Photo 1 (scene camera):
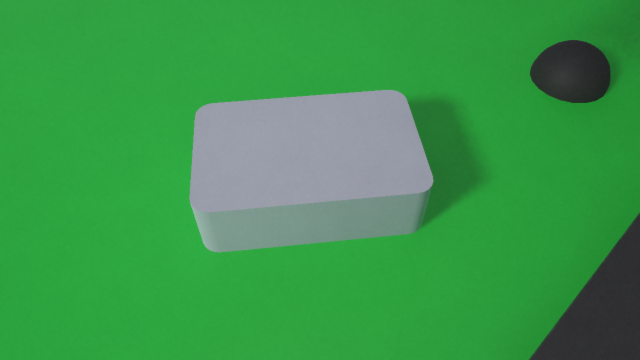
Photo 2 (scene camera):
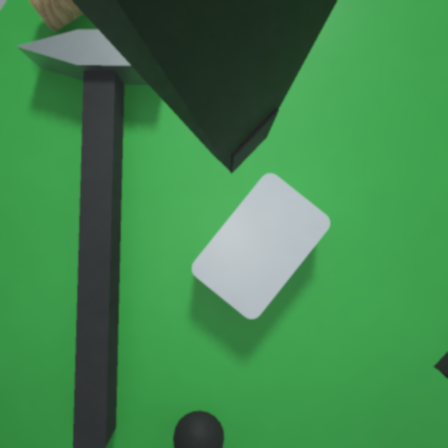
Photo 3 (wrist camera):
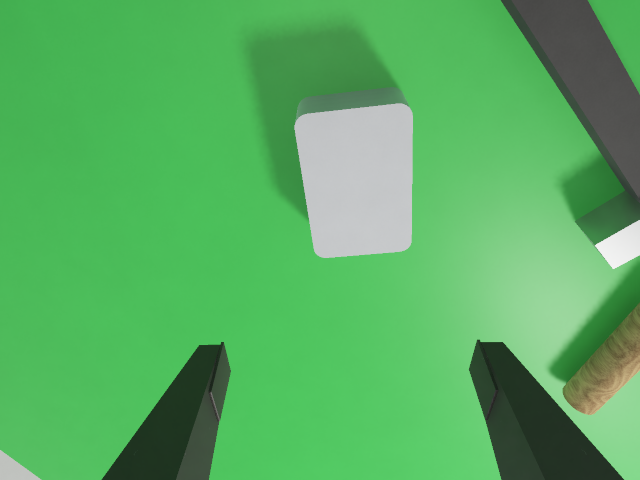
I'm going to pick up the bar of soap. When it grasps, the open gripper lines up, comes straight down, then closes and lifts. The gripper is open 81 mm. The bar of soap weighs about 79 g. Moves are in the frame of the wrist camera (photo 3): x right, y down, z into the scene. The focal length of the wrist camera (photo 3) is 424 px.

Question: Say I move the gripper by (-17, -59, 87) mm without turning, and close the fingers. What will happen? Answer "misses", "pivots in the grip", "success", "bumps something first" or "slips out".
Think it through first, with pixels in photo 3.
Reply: Open fingertips: (232, 203) and (382, 200)
Their height above the table: 9 mm
Way in: a finger hits the bar of soap at (388, 202).
Answer: bumps something first

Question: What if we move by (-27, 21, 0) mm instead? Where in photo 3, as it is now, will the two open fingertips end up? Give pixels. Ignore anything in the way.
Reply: (146, 419) and (389, 418)

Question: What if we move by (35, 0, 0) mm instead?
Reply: (333, 356) and (579, 354)

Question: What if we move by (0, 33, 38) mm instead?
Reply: (247, 410) and (440, 409)

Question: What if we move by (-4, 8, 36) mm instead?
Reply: (235, 352) and (430, 350)

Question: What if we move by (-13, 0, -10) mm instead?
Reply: (178, 365) and (440, 363)

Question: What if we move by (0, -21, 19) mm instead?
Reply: (238, 287) and (453, 284)

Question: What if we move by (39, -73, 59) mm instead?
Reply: (338, 168) and (511, 164)
